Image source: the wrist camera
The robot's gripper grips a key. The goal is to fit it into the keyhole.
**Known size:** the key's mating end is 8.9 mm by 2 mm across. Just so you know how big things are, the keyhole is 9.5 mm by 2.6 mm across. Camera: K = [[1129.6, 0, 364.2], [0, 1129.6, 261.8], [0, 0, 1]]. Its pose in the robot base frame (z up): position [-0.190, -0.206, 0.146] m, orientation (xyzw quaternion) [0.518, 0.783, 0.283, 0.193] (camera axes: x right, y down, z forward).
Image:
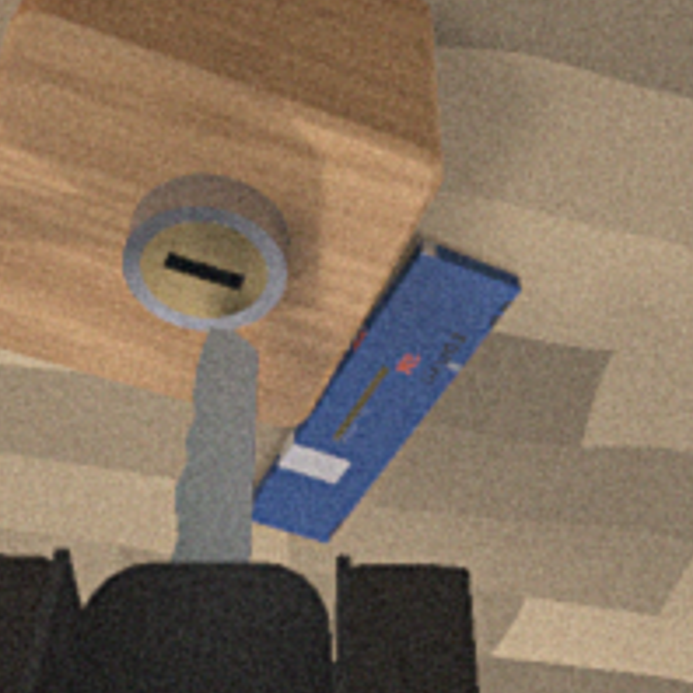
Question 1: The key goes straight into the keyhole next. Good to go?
Not yet. Swing the key's rear end 5.2° left and 19.6° closer to the camera, pivoting on its leading end. Twist it 20.9° clockwise, as seen from its rear end. Move the key 3.2 mm left and 7.3 mm closer to the camera. Then push it straight in.

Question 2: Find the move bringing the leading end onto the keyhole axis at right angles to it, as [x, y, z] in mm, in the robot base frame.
[-6.5, -4.5, 0.0]

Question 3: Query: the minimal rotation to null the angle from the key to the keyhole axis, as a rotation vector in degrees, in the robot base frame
[9, -18, 0]

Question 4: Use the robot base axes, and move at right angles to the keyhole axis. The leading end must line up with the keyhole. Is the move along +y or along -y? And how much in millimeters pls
4.5 mm -y

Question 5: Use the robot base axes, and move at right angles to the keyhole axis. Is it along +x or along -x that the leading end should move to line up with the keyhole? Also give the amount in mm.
6.5 mm -x
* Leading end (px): (221,331)
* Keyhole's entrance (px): (204,271)
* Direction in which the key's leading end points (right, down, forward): [-0.01, -0.87, 0.50]
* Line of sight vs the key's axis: 64.0°
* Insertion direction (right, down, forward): [0.01, -0.64, 0.77]
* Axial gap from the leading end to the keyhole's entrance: 2.1 mm
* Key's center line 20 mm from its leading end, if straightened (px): (202,461)
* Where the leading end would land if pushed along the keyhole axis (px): (223,320)
